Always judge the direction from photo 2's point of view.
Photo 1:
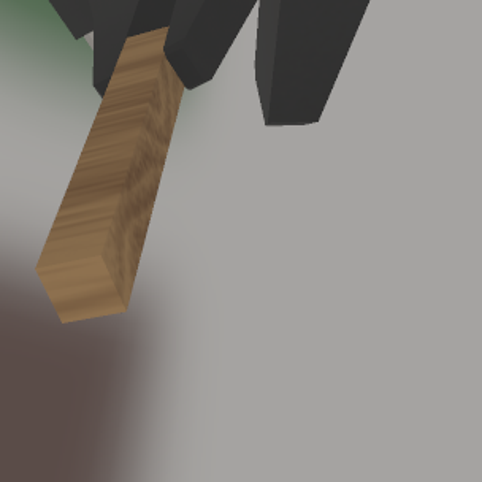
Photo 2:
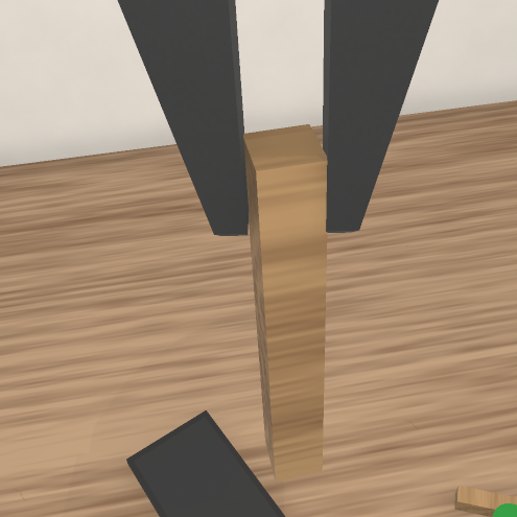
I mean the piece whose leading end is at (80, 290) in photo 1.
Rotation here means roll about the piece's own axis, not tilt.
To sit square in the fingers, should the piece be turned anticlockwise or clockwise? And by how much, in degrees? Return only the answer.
13° clockwise
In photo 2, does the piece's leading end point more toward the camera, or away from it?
Away
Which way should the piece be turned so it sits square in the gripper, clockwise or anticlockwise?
Clockwise
